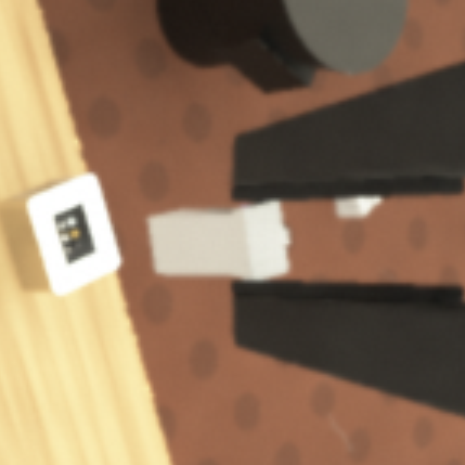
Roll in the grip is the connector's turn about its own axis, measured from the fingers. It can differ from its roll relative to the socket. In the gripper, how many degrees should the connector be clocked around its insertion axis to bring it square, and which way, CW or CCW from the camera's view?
10.6° CW

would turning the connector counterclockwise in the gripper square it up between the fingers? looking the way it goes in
no

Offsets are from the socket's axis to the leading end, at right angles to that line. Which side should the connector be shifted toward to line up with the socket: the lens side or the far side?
the lens side

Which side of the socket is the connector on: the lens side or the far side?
the far side

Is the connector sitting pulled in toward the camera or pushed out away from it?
Pushed out away from the camera, 3.2 mm.

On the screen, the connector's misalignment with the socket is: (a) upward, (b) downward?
(b) downward

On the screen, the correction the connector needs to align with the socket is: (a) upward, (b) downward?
(a) upward

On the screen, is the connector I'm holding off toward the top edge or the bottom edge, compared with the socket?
bottom

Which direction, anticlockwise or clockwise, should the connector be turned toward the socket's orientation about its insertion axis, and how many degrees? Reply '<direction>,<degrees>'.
anticlockwise,9.3

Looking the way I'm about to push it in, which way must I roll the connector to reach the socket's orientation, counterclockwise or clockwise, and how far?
Counterclockwise, 9.3°.
